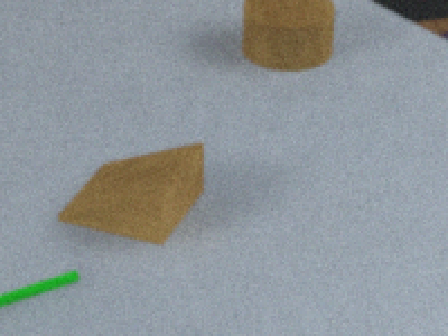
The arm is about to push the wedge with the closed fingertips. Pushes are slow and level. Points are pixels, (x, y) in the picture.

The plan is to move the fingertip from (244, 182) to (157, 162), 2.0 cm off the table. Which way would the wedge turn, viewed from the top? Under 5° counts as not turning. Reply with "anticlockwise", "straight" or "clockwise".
anticlockwise
